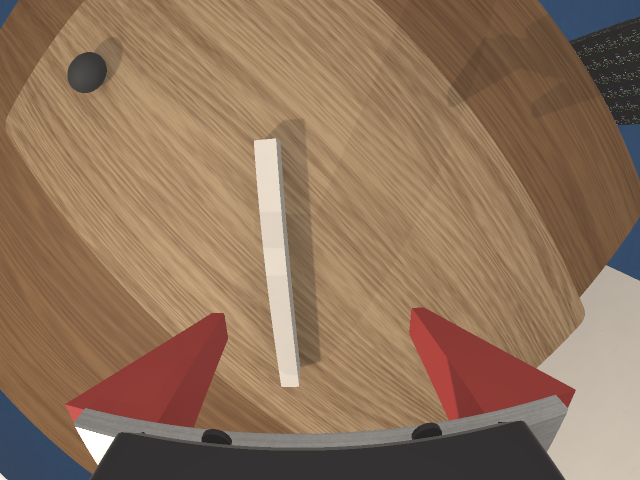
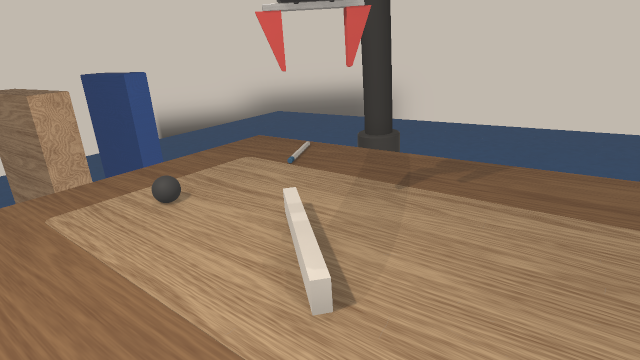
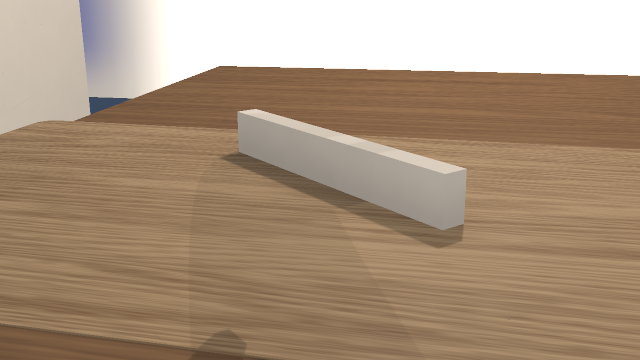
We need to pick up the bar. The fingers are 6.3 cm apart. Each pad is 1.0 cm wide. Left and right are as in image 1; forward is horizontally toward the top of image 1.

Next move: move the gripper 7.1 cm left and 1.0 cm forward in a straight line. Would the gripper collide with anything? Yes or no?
No
